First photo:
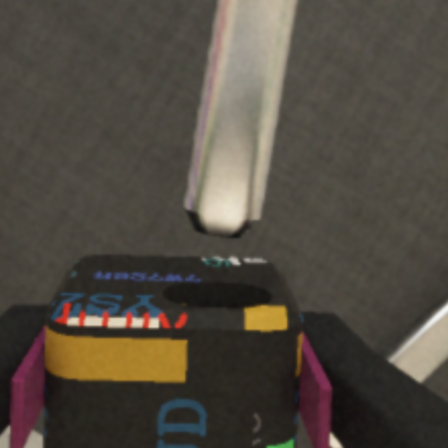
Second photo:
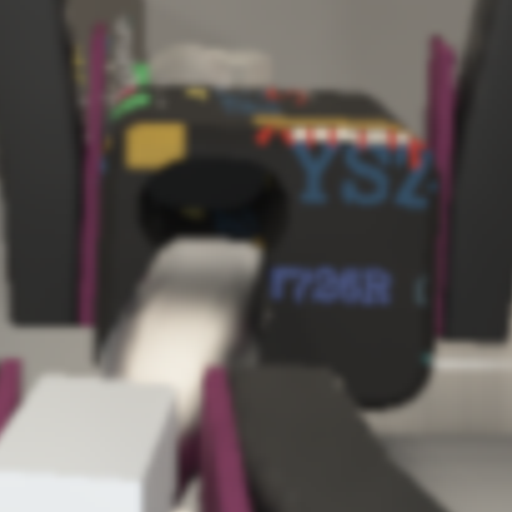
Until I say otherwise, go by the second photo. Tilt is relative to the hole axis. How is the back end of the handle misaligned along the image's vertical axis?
Tilted up
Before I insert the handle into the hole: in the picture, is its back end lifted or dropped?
Lifted
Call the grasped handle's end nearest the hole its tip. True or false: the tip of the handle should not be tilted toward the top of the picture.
False
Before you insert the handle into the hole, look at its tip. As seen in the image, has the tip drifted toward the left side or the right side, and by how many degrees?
The right side, 7.0 degrees
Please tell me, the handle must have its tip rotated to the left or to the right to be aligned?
To the left.
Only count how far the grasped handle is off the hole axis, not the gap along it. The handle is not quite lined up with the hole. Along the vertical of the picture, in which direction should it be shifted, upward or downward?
Upward
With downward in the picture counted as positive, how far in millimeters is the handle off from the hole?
+5.4 mm
